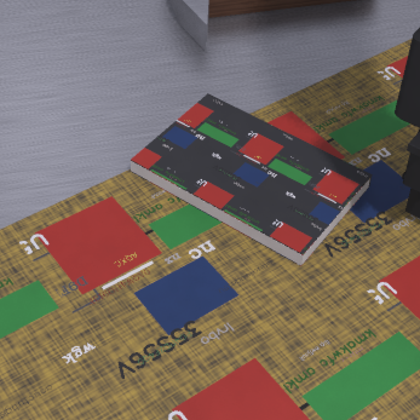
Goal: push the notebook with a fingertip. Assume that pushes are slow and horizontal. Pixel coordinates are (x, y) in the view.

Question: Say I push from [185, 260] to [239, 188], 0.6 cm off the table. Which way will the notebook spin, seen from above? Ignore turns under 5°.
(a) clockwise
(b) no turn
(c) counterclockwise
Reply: b
